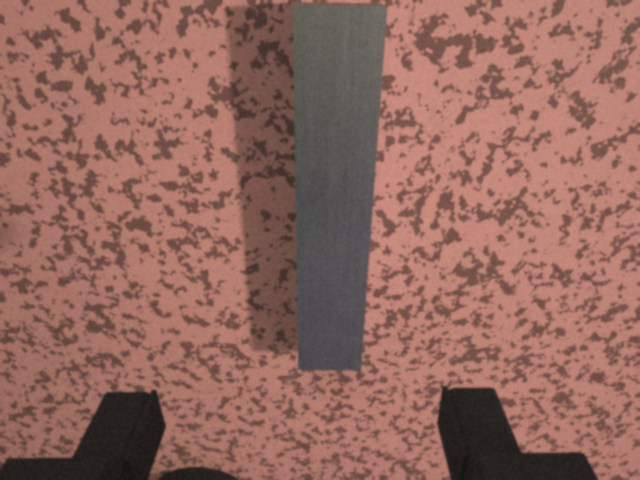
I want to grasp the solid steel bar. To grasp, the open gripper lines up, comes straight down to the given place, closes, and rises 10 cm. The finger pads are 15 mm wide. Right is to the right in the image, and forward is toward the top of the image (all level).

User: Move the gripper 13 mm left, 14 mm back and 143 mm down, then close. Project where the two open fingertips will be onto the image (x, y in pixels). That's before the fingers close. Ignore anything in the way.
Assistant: [217, 221] and [358, 218]

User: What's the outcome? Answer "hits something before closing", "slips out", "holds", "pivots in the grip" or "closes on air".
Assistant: hits something before closing

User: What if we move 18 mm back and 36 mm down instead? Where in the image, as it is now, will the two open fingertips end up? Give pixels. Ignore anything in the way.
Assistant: [198, 363] and [412, 360]

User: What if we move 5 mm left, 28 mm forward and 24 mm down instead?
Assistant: [152, 279] and [416, 274]
